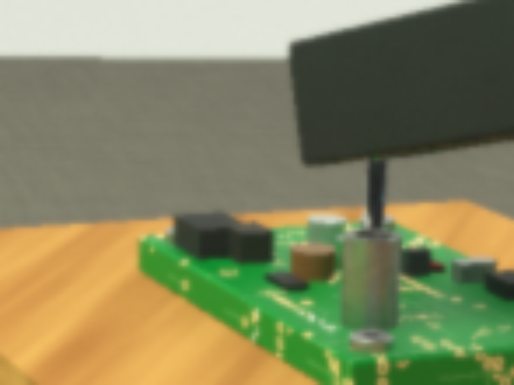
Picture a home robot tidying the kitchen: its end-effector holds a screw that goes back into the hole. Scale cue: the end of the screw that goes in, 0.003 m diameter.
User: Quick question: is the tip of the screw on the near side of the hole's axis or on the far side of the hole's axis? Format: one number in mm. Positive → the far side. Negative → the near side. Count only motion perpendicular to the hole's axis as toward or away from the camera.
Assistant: 3.3
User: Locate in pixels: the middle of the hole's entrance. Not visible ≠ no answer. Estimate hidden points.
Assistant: (373, 234)
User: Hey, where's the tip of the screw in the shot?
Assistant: (373, 228)
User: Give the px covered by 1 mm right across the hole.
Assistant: 7.2
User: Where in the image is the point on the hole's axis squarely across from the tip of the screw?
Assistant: (373, 233)
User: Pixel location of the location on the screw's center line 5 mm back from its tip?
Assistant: (375, 193)
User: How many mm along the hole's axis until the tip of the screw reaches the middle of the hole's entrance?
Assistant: 0.2 mm
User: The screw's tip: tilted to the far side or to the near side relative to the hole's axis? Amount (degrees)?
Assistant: Hard to tell from this view: somewhere between 19.0 deg to the near side and 19.0 deg to the far side. A closer look or another angle would help.
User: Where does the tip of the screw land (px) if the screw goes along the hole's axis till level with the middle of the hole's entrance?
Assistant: (373, 229)
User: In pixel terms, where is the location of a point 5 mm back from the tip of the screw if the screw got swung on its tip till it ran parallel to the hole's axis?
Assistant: (375, 193)
